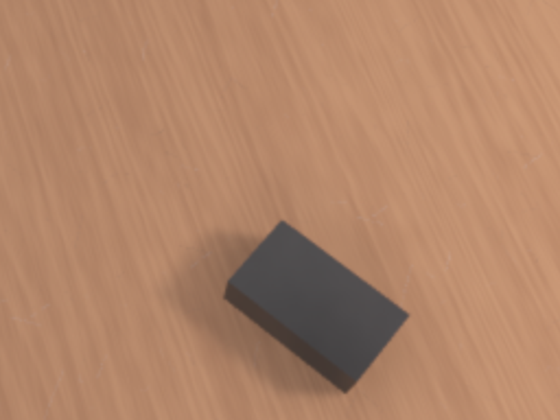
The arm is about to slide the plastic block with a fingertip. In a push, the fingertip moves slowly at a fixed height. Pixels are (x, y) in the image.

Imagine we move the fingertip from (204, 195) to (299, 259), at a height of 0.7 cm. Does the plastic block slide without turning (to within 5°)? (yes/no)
no
